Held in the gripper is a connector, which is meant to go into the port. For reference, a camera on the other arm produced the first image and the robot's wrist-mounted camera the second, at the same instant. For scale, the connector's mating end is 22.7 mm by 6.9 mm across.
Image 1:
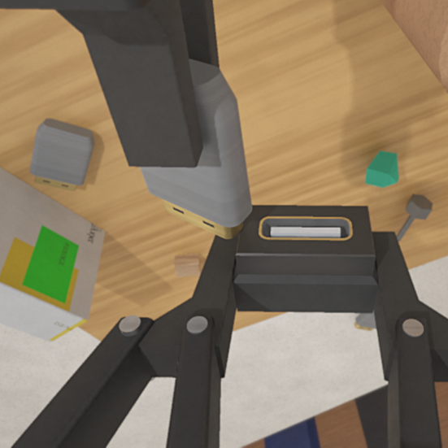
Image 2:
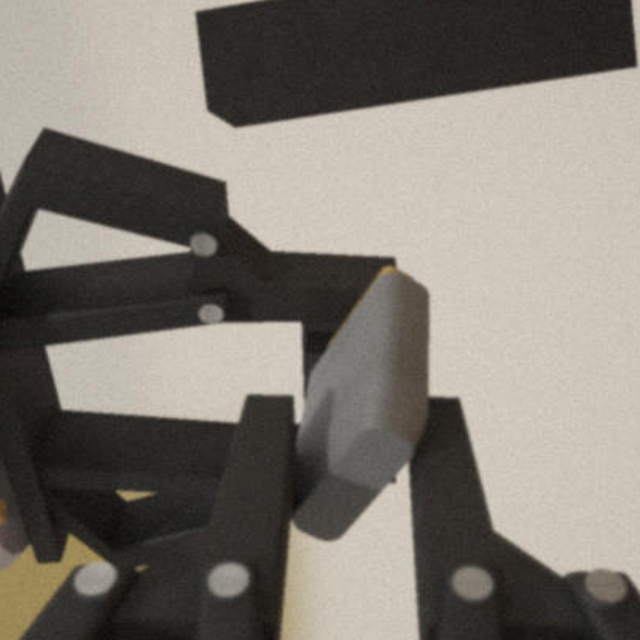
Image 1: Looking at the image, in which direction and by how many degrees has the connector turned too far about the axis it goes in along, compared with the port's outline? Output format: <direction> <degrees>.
clockwise 29
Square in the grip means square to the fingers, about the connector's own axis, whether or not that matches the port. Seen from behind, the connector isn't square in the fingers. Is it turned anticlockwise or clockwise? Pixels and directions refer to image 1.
clockwise
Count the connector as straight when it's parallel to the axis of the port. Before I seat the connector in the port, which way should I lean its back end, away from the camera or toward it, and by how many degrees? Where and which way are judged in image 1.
Away from the camera, by 2 degrees.
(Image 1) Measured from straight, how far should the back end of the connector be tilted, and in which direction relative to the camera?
2°, away from the camera
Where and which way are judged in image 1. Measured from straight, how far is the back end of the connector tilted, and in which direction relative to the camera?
2°, toward the camera
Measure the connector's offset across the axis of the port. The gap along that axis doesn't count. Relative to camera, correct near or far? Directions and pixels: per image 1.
Near
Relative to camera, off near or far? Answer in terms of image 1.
Far
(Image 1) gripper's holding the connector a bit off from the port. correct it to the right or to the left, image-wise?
to the right
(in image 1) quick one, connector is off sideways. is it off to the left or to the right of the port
to the left
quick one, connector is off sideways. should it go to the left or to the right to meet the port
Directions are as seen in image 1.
to the right
